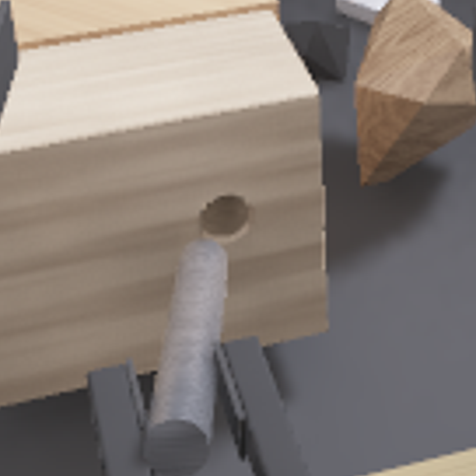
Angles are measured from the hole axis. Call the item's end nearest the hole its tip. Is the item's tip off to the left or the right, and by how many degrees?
The right, 10°
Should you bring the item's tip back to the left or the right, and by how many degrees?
The left, 10°
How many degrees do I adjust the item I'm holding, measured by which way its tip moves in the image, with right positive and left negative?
-10°
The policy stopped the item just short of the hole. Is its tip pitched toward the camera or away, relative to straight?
Its tip is pitched away from the camera.
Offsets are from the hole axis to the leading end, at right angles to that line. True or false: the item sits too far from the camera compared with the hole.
True
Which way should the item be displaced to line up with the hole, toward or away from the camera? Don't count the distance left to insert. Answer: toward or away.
toward
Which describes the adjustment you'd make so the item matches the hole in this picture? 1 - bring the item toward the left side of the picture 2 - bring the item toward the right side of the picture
2
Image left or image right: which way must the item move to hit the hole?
Image right
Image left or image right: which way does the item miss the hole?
Image left
